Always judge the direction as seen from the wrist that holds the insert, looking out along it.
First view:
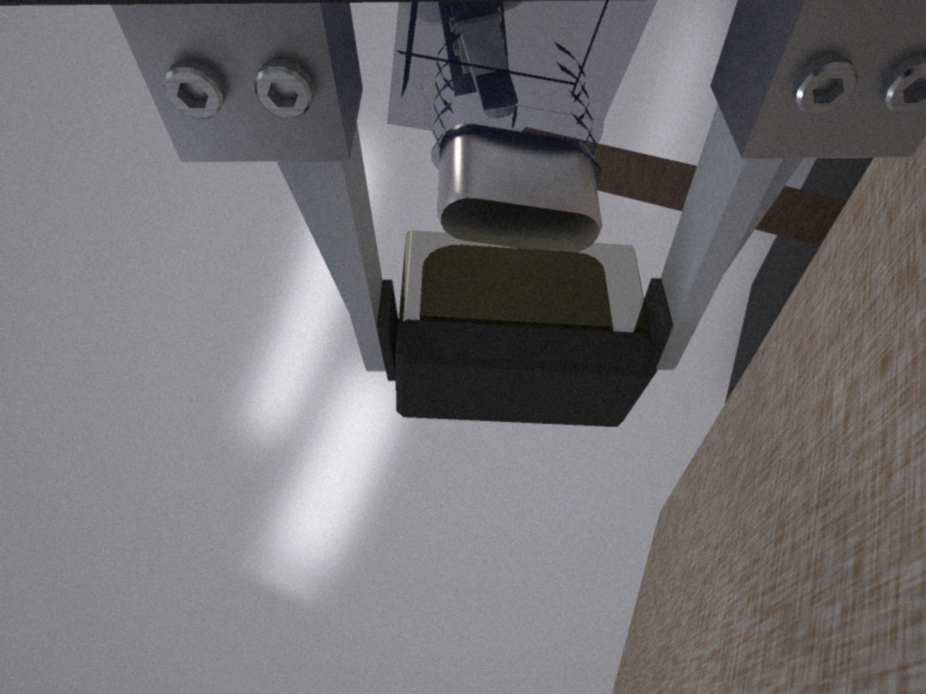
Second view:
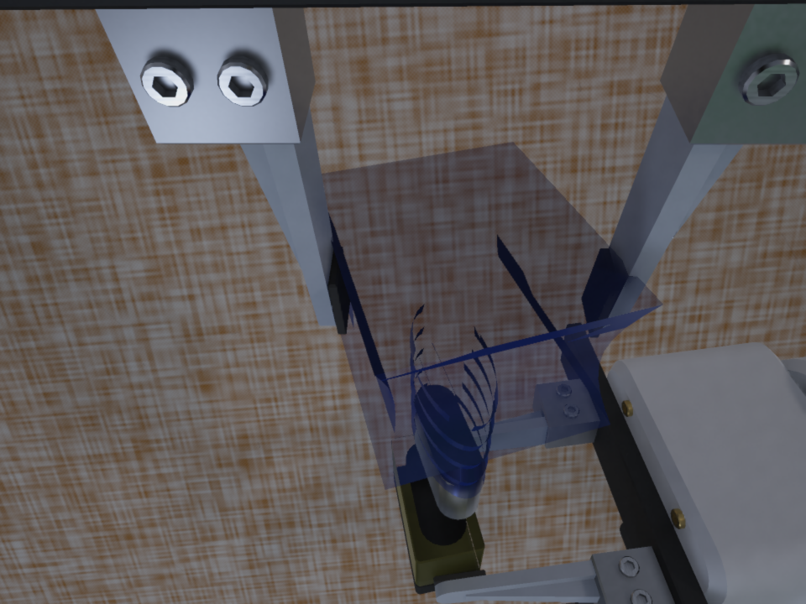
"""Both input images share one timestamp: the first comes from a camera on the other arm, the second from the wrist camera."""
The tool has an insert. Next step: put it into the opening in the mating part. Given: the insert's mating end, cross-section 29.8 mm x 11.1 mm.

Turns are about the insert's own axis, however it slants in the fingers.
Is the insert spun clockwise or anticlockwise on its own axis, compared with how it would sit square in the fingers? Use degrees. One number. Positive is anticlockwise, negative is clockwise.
19
